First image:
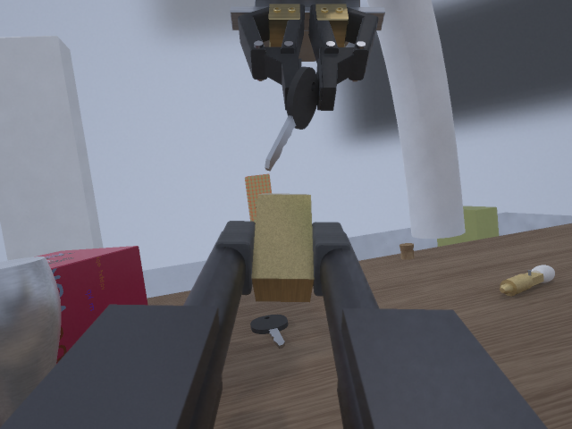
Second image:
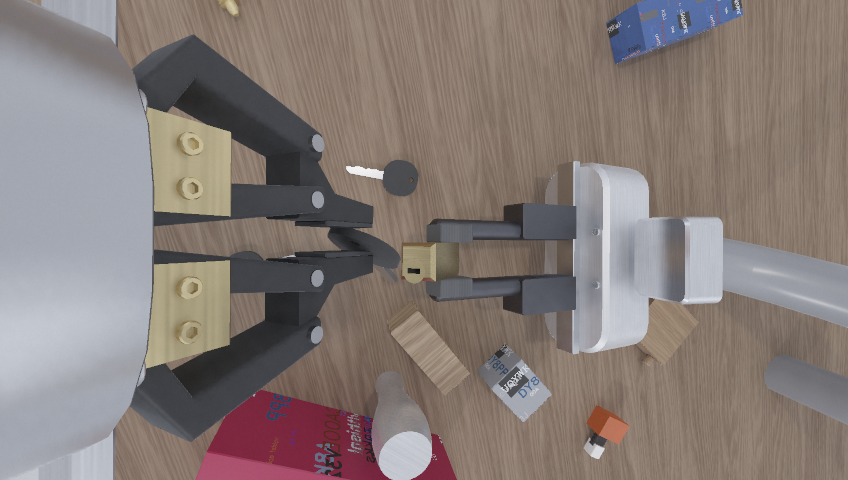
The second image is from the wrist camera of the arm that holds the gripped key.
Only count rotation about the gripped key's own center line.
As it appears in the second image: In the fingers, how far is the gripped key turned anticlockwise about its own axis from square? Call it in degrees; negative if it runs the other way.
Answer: -17
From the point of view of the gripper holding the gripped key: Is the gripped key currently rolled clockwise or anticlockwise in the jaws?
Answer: clockwise
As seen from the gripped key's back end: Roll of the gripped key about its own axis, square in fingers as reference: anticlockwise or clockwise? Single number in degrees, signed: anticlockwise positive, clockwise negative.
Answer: -17
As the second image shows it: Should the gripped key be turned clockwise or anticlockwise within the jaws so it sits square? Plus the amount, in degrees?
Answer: 17° anticlockwise
